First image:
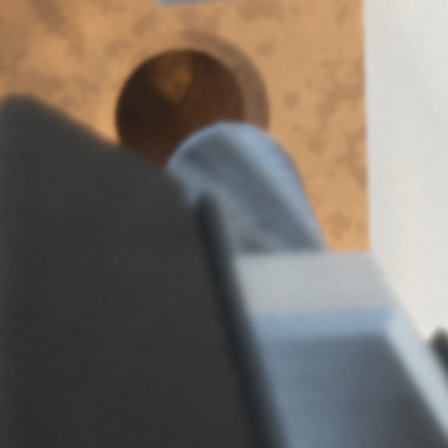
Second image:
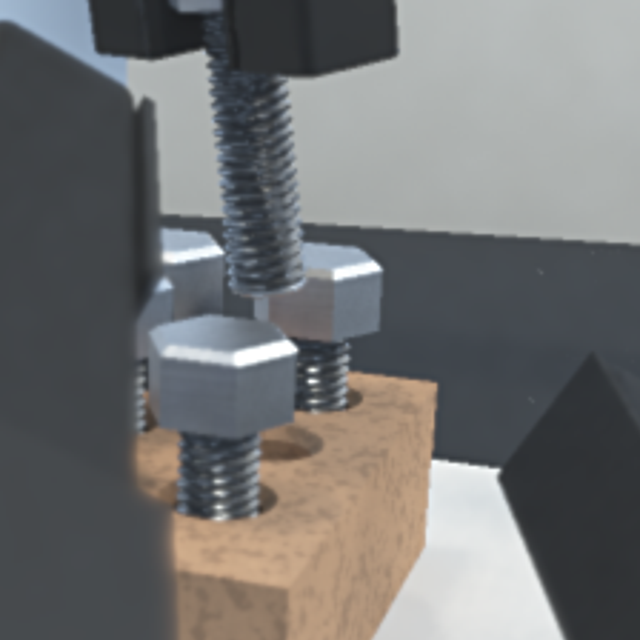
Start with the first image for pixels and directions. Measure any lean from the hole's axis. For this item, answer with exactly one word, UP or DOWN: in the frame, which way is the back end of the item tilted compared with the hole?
DOWN

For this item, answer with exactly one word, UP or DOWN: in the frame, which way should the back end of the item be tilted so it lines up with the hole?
UP

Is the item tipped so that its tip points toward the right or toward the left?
Its tip points toward the right.
